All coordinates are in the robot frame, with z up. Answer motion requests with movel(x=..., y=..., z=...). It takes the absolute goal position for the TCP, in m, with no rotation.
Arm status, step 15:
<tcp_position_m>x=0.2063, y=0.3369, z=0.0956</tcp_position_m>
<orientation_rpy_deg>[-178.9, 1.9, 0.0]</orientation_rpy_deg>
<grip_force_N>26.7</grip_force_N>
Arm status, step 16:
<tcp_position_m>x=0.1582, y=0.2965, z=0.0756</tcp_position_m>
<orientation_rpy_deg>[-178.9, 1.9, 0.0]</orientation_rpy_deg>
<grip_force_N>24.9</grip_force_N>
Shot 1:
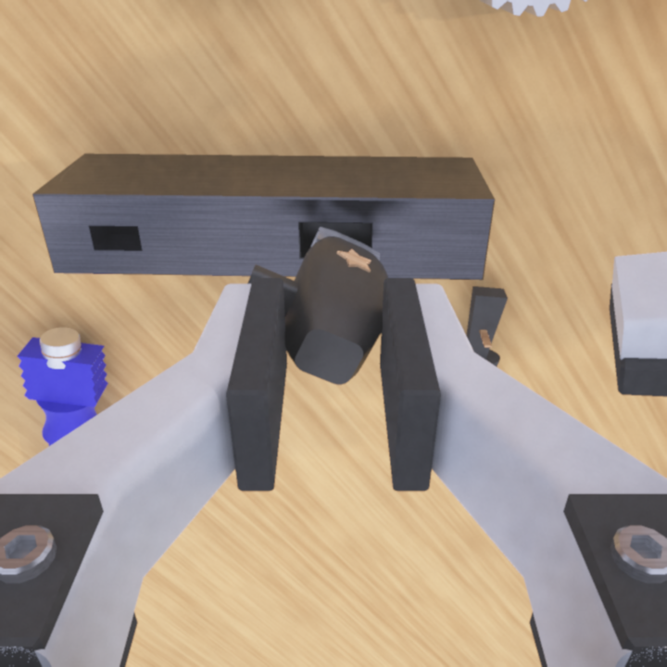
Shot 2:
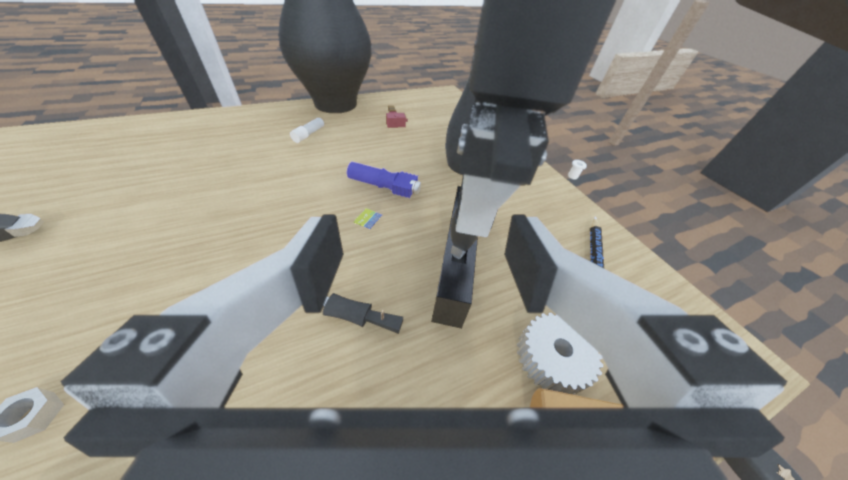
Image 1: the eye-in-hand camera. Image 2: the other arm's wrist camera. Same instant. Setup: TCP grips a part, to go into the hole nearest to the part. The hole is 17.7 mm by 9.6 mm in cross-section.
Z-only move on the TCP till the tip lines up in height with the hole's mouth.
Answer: movel(x=0.1582, y=0.2965, z=0.0753)
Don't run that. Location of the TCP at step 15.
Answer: x=0.2063, y=0.3369, z=0.0956
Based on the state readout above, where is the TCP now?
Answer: x=0.1582, y=0.2965, z=0.0756
